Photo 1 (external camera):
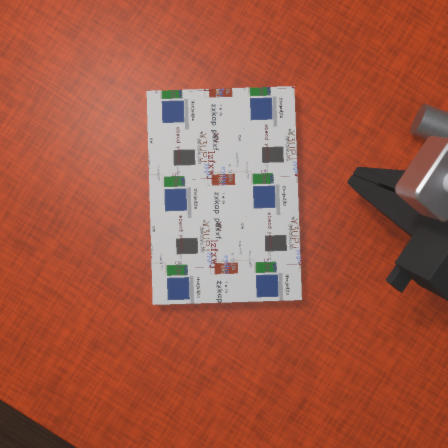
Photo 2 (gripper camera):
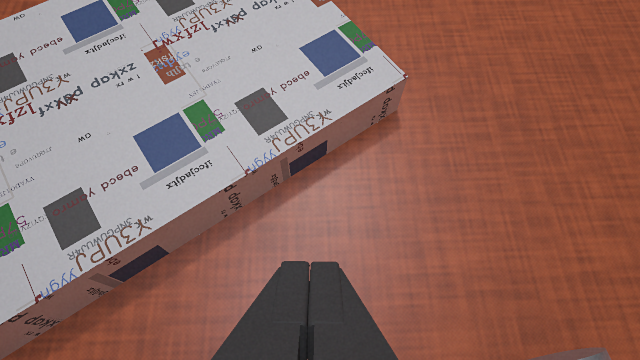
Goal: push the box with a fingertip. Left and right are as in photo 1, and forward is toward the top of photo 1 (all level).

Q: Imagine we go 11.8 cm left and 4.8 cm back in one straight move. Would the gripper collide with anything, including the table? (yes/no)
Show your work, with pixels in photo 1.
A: Path of the gripper's tip: [356, 178] to [221, 233]
Height above the table: 3.8 cm to 3.8 cm
Nothing is in the way.
Answer: no
